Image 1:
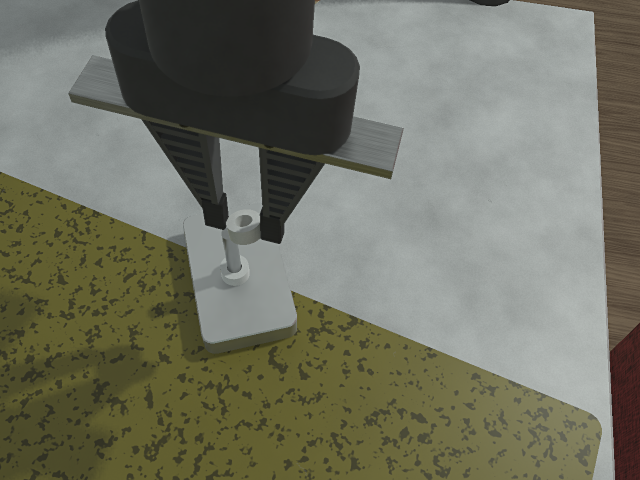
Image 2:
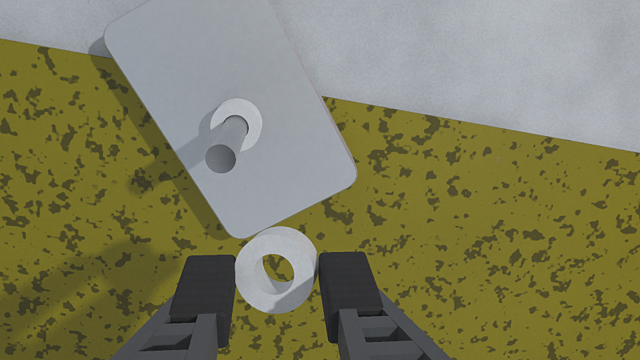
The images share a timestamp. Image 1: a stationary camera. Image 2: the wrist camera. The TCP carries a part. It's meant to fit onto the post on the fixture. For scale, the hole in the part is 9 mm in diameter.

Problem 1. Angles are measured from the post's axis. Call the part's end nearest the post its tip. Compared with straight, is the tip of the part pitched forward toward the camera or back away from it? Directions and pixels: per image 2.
The tip is pitched back away from the camera.

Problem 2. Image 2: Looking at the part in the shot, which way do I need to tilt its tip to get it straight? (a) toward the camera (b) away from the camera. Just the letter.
a

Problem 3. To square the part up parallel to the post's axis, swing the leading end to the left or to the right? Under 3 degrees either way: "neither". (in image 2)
left

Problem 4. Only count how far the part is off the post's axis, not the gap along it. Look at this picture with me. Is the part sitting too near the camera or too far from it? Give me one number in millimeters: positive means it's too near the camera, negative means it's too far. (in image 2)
-11.2 mm

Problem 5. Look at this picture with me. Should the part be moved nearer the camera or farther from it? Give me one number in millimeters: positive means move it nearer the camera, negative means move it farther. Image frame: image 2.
+11.2 mm

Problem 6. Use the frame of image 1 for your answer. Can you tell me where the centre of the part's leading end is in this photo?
(246, 233)

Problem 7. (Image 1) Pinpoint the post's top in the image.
(228, 233)

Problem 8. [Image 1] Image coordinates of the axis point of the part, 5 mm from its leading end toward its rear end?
(244, 226)

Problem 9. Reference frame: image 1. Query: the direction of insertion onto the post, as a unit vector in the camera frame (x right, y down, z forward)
[-0.03, 0.53, 0.85]

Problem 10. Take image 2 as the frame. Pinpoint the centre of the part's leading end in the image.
(282, 263)

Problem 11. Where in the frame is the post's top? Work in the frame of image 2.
(220, 159)

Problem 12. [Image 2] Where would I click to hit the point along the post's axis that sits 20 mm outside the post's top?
(208, 183)

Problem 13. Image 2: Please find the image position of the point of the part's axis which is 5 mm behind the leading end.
(277, 269)

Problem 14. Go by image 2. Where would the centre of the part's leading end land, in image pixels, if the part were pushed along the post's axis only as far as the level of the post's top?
(284, 211)

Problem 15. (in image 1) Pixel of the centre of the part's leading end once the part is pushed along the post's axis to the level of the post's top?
(250, 263)

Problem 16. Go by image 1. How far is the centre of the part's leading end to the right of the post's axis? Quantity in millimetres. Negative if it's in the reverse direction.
9.2

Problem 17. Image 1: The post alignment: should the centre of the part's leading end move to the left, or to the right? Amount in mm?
9.2 mm left
